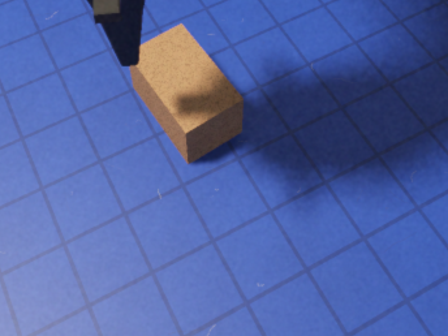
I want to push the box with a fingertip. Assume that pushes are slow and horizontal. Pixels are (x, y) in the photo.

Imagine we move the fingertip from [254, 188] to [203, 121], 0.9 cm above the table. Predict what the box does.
It slides along with almost no turn.
